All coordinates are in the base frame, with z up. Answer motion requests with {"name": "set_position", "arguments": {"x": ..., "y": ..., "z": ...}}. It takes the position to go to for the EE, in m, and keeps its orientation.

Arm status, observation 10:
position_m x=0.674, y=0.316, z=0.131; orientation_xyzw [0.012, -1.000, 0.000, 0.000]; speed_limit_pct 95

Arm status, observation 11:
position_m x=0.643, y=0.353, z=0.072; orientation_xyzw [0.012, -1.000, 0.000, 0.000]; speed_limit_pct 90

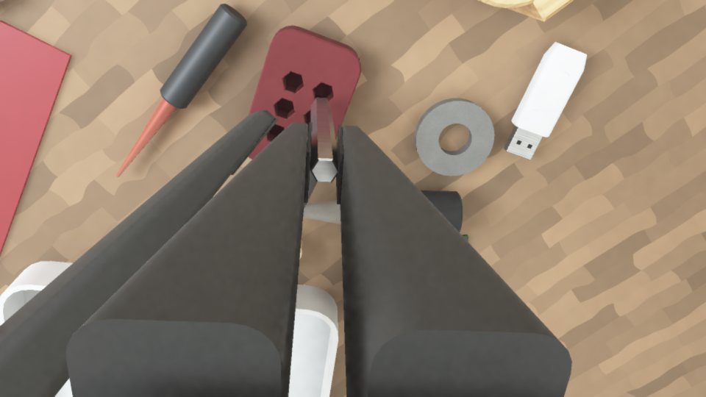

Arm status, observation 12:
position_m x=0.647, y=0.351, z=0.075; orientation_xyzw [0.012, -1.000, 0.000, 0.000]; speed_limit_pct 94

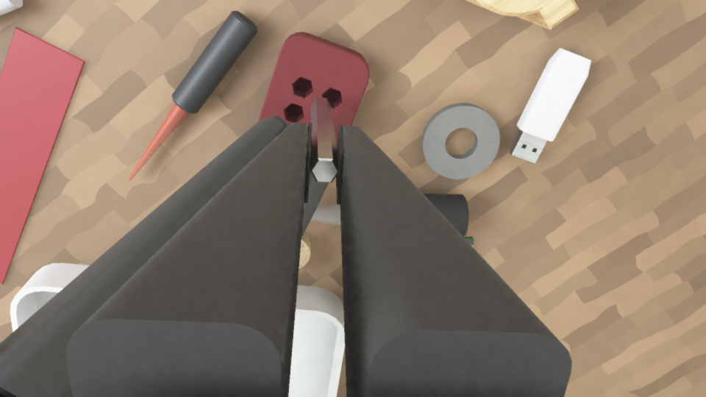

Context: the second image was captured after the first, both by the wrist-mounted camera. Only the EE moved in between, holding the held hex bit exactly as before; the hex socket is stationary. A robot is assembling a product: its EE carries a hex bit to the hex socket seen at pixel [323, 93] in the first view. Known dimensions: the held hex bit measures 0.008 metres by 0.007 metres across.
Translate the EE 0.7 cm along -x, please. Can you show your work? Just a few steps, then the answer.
Now at x=0.647, y=0.351, z=0.075
Move by x=-0.007, y=0.000, z=0.000
x: 0.647 - 0.007 = 0.640
y: 0.351 + 0.000 = 0.351
z: 0.075 + 0.000 = 0.075
Answer: {"name": "set_position", "arguments": {"x": 0.640, "y": 0.351, "z": 0.075}}
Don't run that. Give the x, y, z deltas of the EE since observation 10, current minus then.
x=-0.027, y=0.035, z=-0.056
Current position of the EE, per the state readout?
x=0.647, y=0.351, z=0.075
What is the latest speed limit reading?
94%
